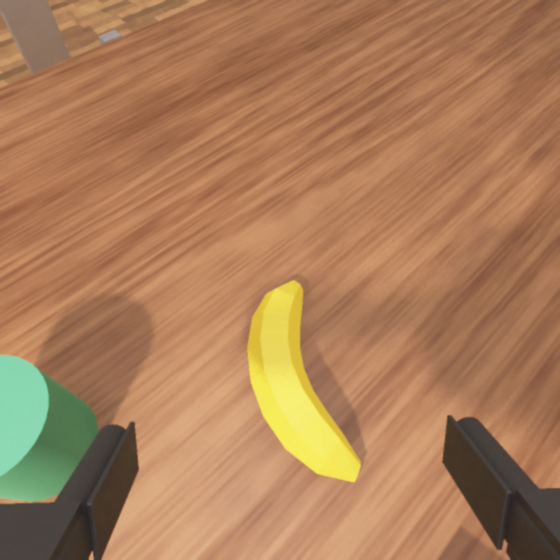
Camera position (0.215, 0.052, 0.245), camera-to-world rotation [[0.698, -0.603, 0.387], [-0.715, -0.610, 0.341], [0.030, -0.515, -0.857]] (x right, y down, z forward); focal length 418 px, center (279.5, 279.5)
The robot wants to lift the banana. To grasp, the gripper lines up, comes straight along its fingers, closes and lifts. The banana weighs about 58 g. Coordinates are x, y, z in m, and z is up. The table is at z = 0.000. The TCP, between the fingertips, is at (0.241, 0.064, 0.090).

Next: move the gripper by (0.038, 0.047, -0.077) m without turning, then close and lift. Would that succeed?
Yes
